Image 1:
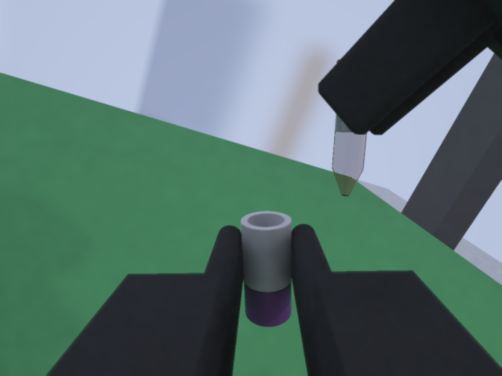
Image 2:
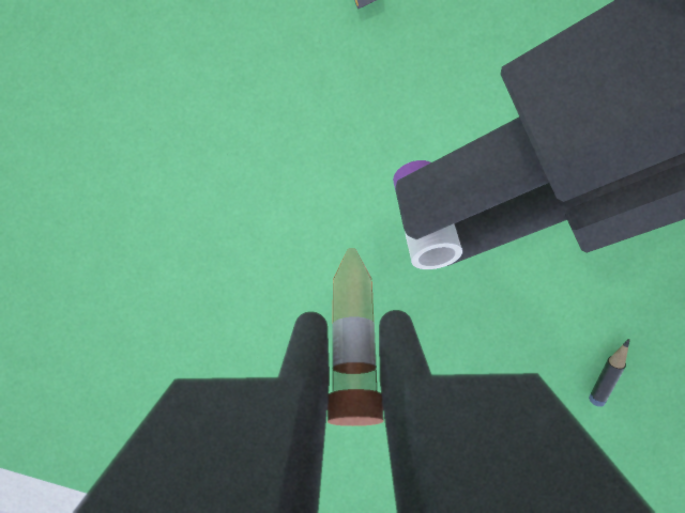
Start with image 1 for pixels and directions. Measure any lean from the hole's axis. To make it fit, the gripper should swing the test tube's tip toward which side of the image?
Right
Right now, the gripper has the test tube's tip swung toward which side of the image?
Left
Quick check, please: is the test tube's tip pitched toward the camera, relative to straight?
Yes
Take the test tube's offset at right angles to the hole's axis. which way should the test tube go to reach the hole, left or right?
left
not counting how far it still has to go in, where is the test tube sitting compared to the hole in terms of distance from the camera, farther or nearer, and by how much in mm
farther, 16.9 mm
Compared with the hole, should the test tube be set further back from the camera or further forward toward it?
Further forward
